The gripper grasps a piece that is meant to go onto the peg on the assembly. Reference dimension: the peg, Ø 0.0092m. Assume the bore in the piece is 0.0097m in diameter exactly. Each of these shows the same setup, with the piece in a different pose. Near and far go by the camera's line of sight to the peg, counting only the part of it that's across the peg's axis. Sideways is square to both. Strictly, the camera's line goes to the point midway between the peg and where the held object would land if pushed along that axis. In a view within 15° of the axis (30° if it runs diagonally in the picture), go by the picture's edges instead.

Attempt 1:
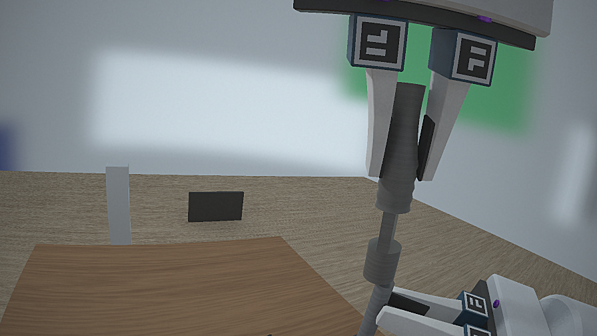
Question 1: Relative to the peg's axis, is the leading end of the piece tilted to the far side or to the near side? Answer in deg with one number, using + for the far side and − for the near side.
-1
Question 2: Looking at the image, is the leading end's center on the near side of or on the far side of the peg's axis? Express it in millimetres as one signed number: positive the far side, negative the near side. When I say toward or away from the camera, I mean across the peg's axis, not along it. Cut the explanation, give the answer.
0.2
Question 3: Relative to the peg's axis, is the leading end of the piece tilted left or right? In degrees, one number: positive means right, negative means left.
4
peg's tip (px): (385, 282)
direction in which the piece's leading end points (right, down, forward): [-0.06, 0.96, 0.27]

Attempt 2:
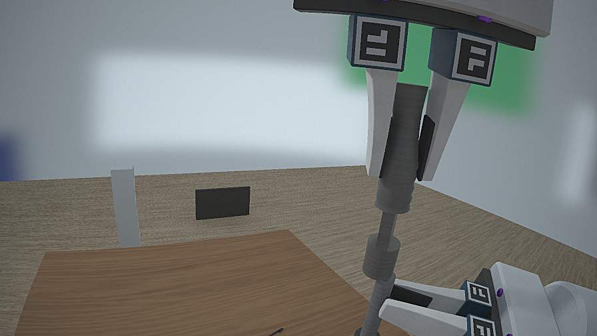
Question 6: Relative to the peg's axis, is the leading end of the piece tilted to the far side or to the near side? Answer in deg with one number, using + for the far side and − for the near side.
0
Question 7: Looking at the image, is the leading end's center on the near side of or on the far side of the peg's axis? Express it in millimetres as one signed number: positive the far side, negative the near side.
1.8
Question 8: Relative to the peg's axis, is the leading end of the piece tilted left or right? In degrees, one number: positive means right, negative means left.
0
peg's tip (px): (386, 275)
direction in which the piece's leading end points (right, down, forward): [-0.05, 0.94, 0.34]

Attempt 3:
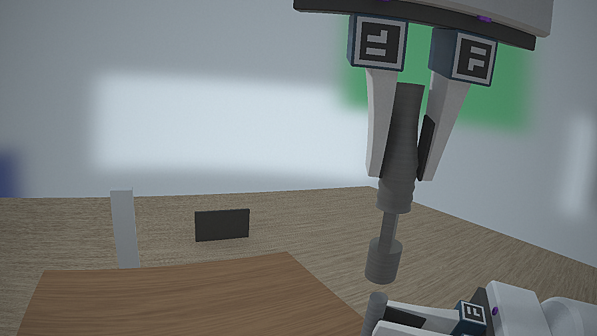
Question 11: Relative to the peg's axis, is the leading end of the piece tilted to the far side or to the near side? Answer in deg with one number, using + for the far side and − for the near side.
0
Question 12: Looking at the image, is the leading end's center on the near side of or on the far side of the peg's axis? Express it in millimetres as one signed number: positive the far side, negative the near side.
3.7
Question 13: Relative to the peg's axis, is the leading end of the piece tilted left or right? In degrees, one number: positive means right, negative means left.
0
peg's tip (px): (379, 297)
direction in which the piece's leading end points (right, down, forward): [-0.04, 0.96, 0.27]

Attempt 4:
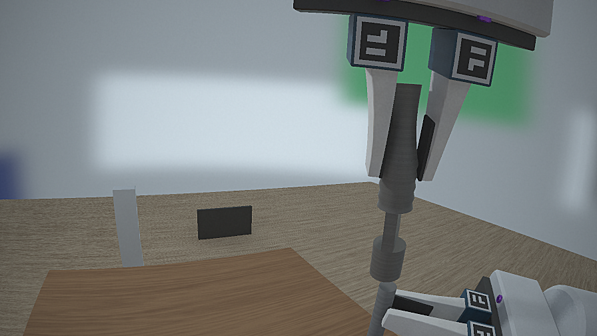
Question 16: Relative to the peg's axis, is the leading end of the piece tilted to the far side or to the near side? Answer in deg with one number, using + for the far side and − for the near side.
2
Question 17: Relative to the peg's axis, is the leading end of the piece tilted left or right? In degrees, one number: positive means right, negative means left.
2
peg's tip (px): (388, 286)
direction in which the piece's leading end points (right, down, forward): [0.02, 0.95, 0.30]
